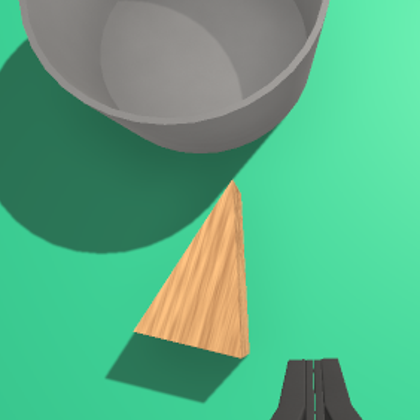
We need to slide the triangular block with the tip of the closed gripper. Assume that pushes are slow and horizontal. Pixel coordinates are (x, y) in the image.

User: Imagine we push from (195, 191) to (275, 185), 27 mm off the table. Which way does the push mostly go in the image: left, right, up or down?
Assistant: right

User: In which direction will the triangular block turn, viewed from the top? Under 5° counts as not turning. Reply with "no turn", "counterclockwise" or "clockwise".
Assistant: clockwise
